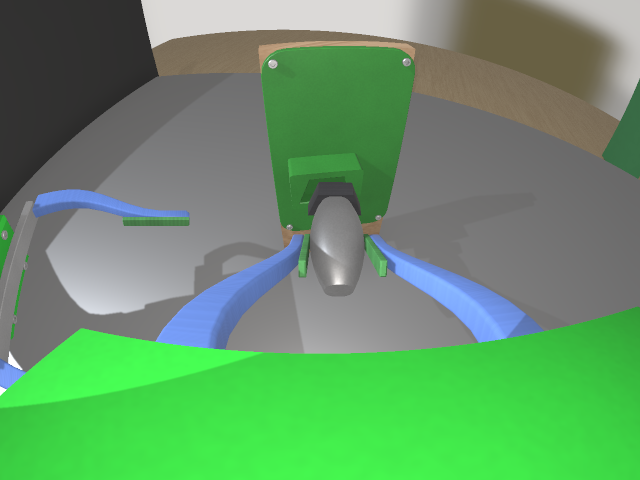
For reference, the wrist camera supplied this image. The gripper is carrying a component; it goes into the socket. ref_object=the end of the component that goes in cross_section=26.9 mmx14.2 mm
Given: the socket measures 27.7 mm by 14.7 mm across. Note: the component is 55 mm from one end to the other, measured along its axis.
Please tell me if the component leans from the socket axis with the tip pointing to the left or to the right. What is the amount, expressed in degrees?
Right, 8 degrees

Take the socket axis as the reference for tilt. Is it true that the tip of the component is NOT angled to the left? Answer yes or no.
yes

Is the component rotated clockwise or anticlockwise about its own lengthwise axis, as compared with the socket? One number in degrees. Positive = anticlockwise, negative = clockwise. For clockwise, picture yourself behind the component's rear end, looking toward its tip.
0

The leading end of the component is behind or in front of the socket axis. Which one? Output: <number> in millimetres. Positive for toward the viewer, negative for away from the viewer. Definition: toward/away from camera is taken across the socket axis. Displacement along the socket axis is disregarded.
-0.9
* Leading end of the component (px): (334, 192)
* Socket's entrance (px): (326, 190)
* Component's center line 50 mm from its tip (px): (338, 278)
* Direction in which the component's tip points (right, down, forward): [0.00, -0.79, 0.62]
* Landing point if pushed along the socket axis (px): (333, 189)
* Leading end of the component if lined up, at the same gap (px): (327, 192)
